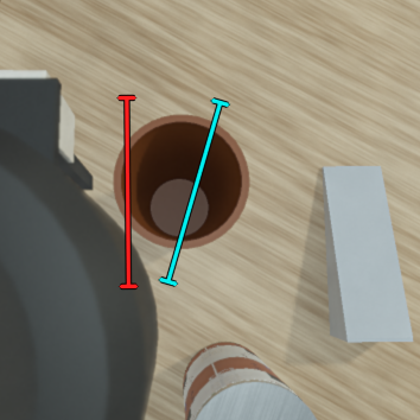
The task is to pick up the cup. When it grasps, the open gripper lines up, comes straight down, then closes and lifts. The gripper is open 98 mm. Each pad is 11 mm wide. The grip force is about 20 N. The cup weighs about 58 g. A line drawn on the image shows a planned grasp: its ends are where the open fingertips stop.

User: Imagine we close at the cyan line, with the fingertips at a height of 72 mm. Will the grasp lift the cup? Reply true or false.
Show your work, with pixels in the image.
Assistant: Open fingertips: [168, 281] and [220, 102]
Way in: clear.
The fingers overlap it by 36 mm from their tips.
Width at the pads: 61 mm
Once gripped, the pads press on it head-on.
Weight: about 58 g
Center of mass: [180, 197], 7 mm horizontally from the middle of where it's gripped
The pads can hold that.
Answer: true
